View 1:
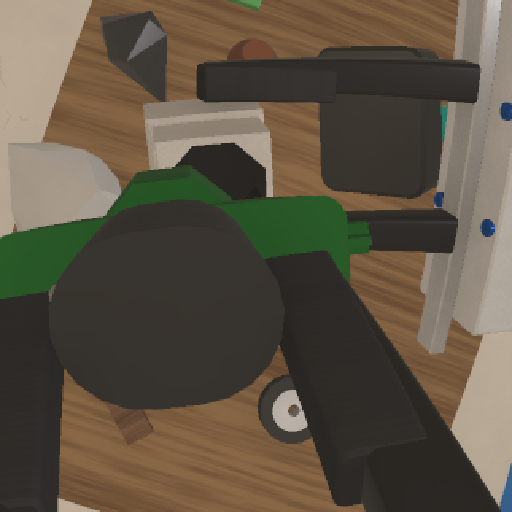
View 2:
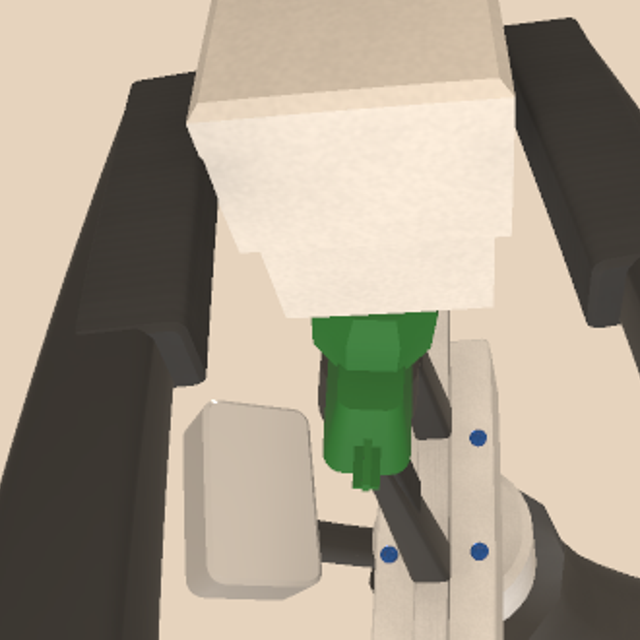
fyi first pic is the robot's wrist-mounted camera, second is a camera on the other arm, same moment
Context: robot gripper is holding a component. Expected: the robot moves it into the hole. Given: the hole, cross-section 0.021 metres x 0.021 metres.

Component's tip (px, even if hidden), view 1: x=172, y=221
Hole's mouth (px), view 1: x=217, y=191
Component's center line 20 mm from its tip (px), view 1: x=170, y=252
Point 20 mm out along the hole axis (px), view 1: x=229, y=225
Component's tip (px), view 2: x=376, y=275
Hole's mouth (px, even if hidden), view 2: x=388, y=230
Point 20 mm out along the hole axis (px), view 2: x=401, y=310
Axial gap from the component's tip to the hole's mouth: 26.7 mm
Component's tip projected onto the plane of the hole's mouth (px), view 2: x=354, y=167
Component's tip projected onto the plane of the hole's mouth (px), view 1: x=165, y=177
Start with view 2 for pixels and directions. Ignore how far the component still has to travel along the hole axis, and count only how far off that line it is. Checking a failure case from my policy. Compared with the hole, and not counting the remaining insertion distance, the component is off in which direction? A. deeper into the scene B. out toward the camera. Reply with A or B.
A
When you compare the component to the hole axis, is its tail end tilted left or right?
Left
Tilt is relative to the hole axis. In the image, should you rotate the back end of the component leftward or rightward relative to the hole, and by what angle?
Rightward, 8°
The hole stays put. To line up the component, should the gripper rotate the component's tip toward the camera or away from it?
Rotate the tip 4° away from the camera.
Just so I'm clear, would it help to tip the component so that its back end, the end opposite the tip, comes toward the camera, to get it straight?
Yes
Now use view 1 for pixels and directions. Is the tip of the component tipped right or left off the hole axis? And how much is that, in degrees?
Right, 2 degrees
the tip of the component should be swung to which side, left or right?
left
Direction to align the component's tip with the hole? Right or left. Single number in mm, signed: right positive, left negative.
9.7
